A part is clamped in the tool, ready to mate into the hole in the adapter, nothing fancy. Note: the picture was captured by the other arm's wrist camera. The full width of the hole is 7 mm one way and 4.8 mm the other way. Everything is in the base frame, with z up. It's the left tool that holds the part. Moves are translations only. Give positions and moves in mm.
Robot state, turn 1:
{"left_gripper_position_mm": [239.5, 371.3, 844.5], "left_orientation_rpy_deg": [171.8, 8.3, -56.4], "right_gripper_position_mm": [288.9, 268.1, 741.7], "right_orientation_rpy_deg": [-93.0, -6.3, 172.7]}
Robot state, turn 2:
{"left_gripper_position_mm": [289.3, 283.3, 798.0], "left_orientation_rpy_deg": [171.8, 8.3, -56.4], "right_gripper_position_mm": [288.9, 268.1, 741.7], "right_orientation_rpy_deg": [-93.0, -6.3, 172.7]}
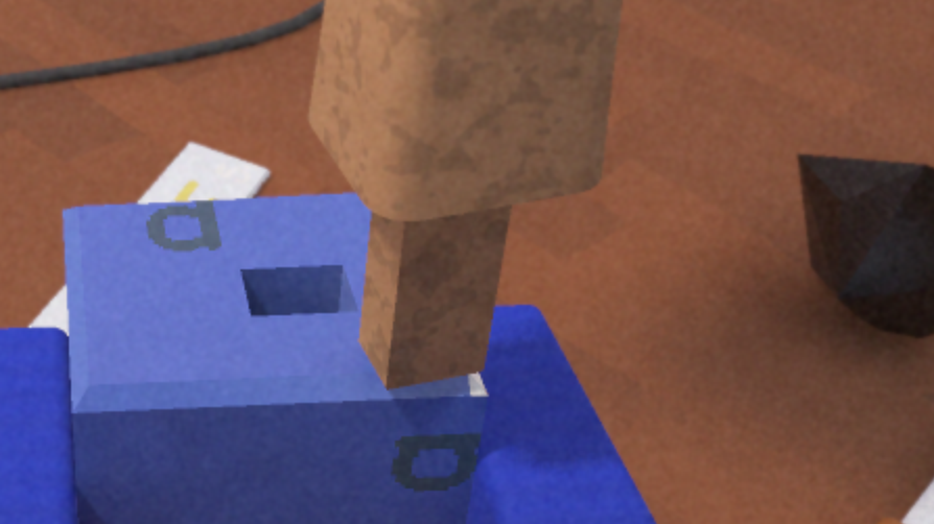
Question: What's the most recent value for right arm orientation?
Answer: [-93.0, -6.3, 172.7]
